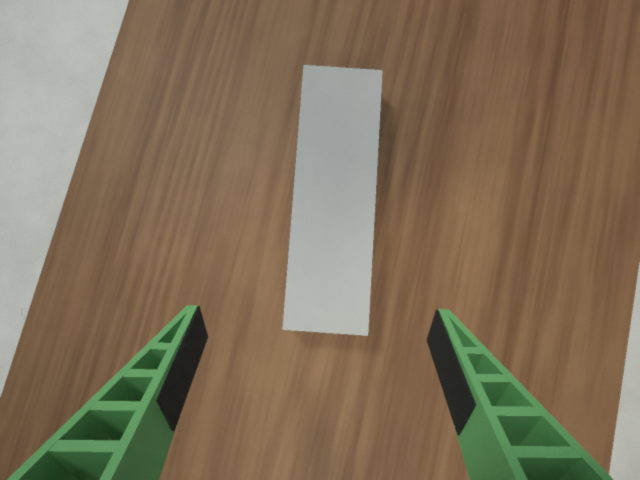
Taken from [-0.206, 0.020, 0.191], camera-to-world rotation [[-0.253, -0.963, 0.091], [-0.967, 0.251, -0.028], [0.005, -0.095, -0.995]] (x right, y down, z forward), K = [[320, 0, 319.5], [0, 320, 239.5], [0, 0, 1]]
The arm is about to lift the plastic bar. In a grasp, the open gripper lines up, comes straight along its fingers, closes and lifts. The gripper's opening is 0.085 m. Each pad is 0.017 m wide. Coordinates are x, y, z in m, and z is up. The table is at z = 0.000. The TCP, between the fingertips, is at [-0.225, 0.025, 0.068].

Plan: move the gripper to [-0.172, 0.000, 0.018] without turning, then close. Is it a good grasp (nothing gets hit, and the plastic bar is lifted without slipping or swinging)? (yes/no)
yes
